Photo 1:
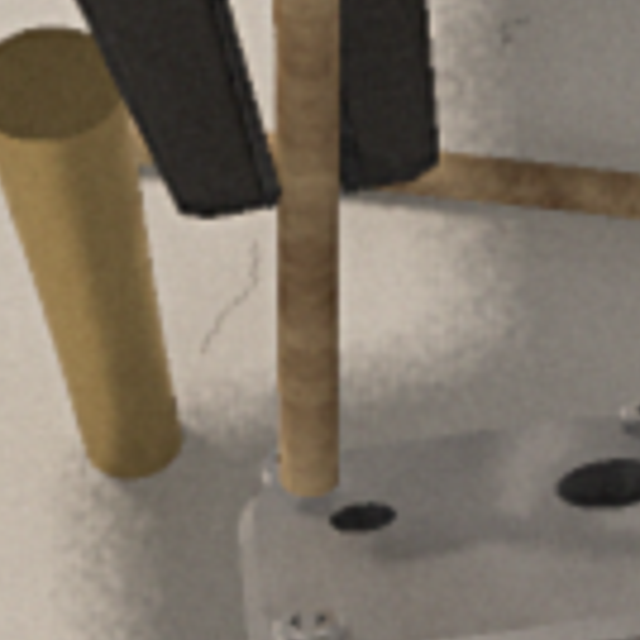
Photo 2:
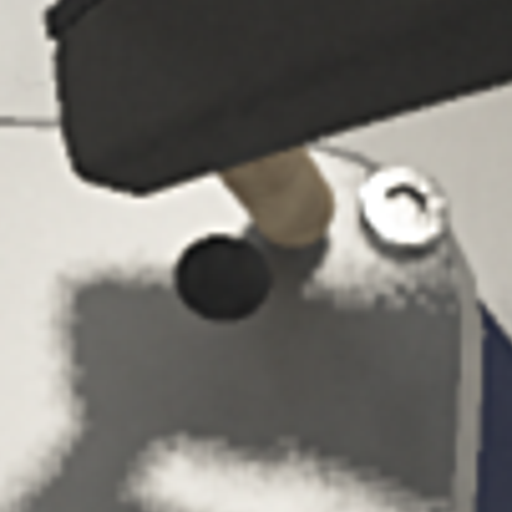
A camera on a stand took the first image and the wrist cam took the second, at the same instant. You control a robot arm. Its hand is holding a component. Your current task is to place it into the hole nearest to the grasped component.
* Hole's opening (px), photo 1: (362, 517)
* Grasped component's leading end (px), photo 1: (309, 478)
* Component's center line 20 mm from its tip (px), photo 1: (308, 302)
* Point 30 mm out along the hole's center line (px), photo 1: (312, 211)
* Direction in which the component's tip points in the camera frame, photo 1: [-0.15, 0.71, 0.69]
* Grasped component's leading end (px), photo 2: (293, 205)
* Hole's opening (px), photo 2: (222, 277)
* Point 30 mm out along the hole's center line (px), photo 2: (202, 18)
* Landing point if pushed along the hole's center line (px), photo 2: (293, 224)
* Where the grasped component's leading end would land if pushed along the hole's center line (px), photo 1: (313, 504)
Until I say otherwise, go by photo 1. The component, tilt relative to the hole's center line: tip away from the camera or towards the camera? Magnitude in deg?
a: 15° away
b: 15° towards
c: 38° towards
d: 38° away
a
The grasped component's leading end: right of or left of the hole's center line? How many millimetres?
4.1 mm left
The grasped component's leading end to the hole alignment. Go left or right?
Right
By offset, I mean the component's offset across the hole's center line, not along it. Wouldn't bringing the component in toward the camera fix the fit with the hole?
Yes
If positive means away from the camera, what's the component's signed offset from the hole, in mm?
+4.3 mm
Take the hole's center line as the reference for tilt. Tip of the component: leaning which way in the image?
Left
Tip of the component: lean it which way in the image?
Right
